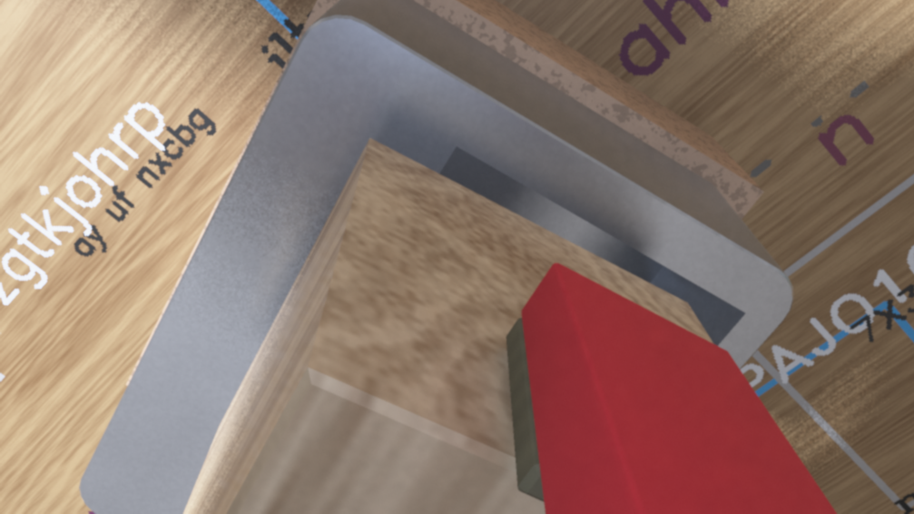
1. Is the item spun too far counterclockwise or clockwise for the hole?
Counterclockwise
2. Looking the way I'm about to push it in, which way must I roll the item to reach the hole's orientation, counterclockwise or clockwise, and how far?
Clockwise, 1.6°.
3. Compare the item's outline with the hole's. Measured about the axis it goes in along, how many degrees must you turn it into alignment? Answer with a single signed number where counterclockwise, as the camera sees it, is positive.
-1.6 degrees
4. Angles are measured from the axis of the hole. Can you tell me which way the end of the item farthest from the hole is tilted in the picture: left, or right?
Right
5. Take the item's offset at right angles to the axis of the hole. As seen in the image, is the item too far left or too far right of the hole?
Too far left
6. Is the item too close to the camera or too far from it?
Too close
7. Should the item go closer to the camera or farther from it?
Farther
